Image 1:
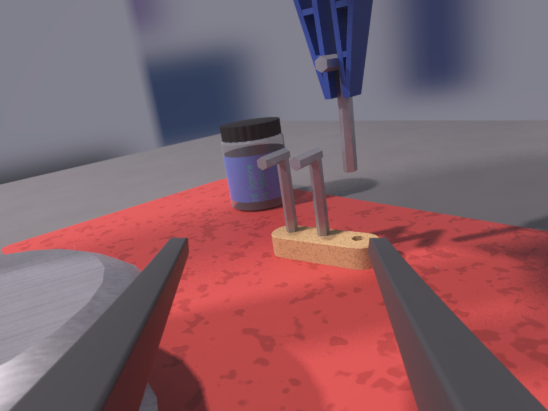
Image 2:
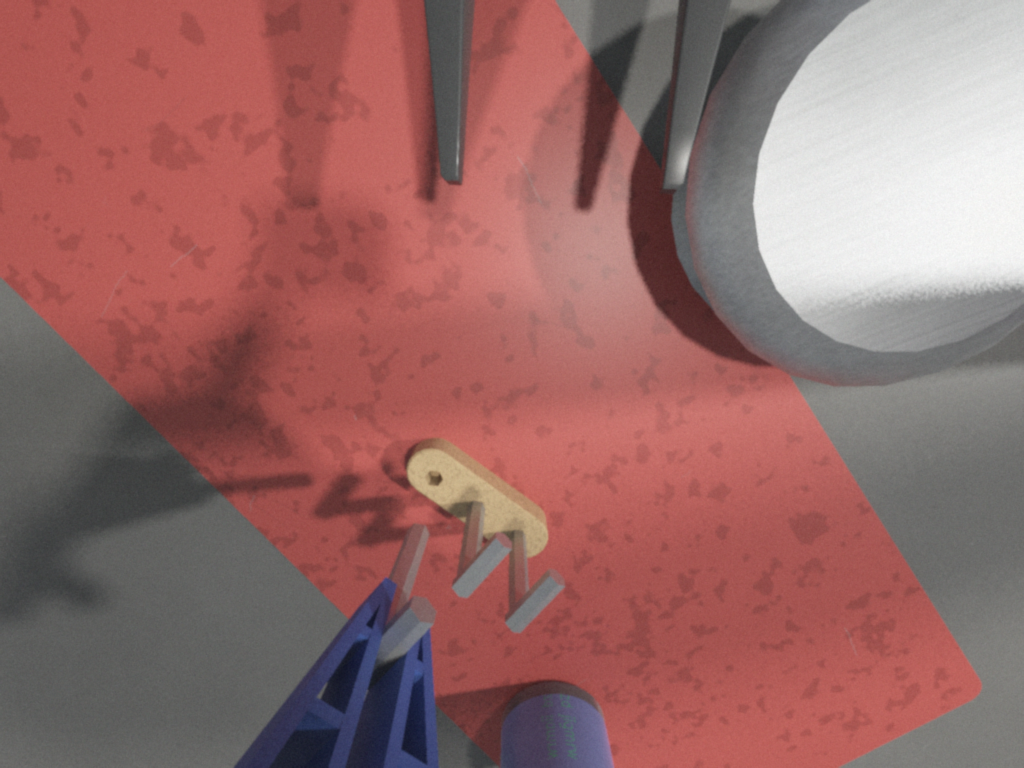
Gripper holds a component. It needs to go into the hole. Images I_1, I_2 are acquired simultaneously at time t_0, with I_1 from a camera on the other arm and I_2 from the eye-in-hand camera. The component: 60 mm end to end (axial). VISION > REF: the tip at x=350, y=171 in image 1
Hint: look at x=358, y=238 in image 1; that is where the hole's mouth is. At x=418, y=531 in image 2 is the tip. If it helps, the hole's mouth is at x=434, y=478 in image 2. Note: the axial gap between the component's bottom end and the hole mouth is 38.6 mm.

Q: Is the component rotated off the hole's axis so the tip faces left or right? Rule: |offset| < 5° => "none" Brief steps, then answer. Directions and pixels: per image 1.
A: Tip at x=350, y=171
30 mm back along its center line: x=346, y=114
If it were straight, that would be at x=345, y=114
The difference has a component of 1.0 px right
At about 1.98 px/mm, that's 1.0 / 1.98 = 0.5 mm
Its tail end leans asin(0.5 / 30) = 1° that way, so its tip points left
=> none

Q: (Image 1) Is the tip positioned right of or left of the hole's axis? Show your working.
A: Tip at x=350, y=171, hole at x=358, y=238
Gap along the axis ≈ 38.6 mm
Pushed straight in, it lands at x=356, y=237
Its miss has a component of 1.3 px left
Scale that way ≈ 1.81 px/mm
Offset = 1.3 / 1.81 = 0.7 mm
=> Left

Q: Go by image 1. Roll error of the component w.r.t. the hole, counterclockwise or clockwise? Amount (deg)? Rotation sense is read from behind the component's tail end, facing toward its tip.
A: Clockwise, 2°

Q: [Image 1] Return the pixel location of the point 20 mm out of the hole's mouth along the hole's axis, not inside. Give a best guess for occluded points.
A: x=355, y=204

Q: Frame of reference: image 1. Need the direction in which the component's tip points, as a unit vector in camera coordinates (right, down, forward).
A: [0.12, 0.94, 0.31]

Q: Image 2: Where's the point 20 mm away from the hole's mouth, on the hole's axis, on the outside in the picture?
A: x=426, y=502

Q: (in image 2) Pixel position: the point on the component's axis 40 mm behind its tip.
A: x=388, y=614

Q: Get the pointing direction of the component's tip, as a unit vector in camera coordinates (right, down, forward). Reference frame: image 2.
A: [0.01, -0.25, 0.97]

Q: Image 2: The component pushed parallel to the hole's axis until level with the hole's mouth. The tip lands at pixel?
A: x=435, y=480

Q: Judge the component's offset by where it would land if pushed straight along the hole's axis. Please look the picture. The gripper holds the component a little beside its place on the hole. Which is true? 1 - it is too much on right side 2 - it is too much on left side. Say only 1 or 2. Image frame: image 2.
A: 1

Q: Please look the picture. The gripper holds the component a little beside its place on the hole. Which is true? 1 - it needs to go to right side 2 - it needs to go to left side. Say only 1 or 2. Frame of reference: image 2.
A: 2

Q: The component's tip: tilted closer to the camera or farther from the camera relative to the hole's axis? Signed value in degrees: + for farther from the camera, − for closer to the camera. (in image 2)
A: 1

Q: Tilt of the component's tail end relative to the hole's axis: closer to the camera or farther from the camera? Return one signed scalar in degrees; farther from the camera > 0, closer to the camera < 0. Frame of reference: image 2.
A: -1
